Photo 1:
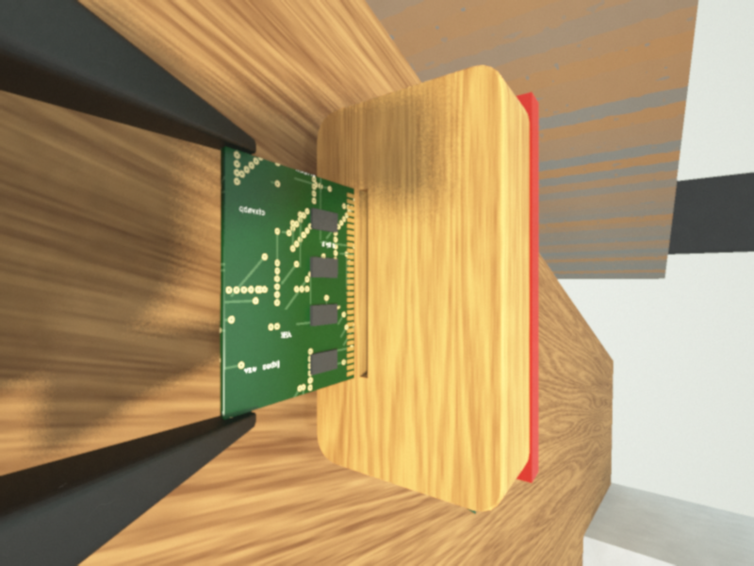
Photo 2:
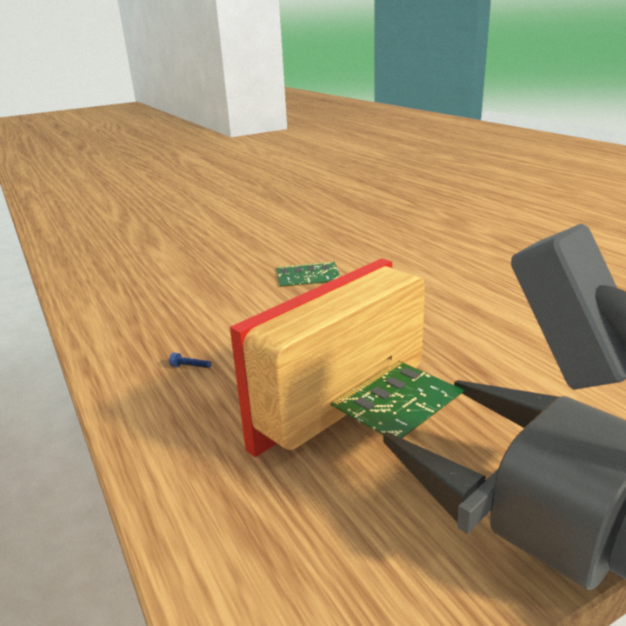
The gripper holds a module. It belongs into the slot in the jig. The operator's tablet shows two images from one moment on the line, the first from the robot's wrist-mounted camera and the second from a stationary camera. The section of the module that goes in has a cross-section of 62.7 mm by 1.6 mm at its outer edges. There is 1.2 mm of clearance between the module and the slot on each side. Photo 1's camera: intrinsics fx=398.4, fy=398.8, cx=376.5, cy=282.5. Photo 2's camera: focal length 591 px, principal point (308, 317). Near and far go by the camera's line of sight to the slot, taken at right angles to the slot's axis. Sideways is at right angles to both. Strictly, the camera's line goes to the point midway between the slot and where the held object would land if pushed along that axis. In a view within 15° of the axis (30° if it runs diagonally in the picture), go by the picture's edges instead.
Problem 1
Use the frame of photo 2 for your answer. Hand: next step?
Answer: It's lined up and straight, so push it straight in.
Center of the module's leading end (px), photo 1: (352, 283)
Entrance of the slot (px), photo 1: (363, 283)
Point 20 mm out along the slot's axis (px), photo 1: (324, 283)
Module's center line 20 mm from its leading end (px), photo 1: (310, 283)
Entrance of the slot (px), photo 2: (358, 378)
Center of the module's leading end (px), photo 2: (366, 381)
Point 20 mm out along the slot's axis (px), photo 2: (383, 390)
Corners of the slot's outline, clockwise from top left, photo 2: (321, 398), (392, 354), (392, 359), (321, 403)
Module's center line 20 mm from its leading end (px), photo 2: (391, 394)
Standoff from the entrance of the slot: 6.2 mm
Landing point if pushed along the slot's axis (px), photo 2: (358, 377)
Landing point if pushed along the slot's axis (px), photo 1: (363, 283)
